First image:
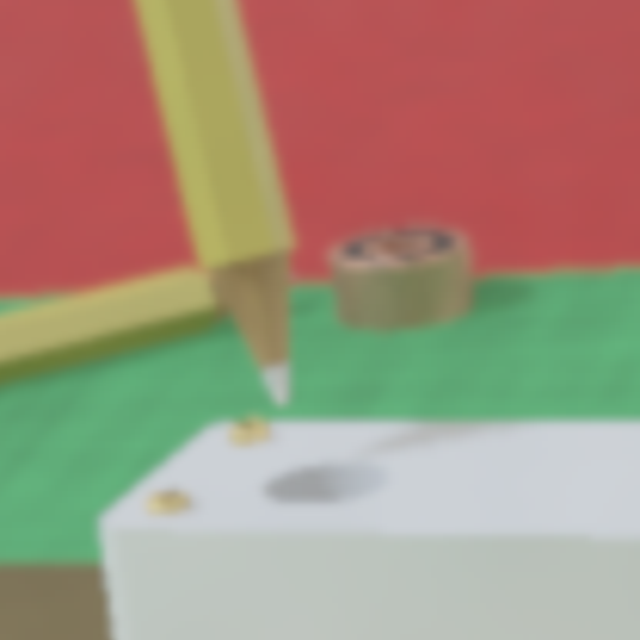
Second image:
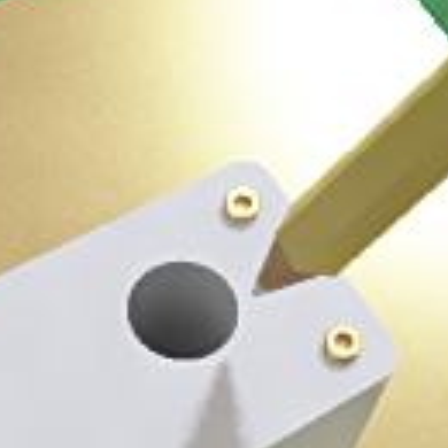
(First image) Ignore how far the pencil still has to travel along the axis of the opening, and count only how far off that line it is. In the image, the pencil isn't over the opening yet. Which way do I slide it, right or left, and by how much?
Right, 3.2 mm
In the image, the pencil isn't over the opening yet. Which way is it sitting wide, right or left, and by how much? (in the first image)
Left, 3.2 mm
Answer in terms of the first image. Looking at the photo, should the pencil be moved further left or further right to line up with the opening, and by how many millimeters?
Further right, 3.2 mm
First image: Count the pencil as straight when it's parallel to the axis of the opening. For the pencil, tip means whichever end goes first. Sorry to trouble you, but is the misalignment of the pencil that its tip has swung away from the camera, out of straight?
No
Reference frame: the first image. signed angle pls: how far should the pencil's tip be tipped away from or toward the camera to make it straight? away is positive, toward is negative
+15°
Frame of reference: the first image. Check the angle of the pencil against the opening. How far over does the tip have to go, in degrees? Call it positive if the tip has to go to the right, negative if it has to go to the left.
-7°
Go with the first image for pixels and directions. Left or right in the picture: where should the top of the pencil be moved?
Right
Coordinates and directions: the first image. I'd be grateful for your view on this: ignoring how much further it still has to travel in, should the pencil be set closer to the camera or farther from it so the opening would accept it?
closer
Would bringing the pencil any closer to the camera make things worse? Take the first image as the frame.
No
